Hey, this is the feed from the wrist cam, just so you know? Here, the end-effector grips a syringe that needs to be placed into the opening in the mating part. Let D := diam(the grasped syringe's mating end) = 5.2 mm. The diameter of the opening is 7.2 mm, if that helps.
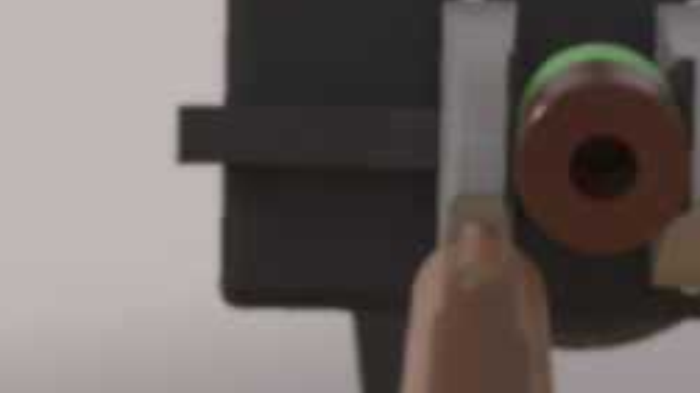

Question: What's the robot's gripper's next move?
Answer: Tilt the syringe's tail end 3° toward the top of the picture, pivoting on its tip. Move the syringe 1.2 cm right and 0.3 cm toward the top of the picture. Then push it straight in.
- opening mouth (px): [603, 168]
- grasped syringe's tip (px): [479, 243]
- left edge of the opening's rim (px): [568, 168]
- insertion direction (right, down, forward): [0.03, -0.21, 0.98]
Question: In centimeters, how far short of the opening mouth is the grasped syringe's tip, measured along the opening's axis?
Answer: Can't tell exactly from nearly end-on: probably 0.4 to 2.6 cm. A look from the side would settle it.
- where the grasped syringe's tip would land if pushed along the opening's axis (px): [485, 195]
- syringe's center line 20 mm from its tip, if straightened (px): [471, 298]
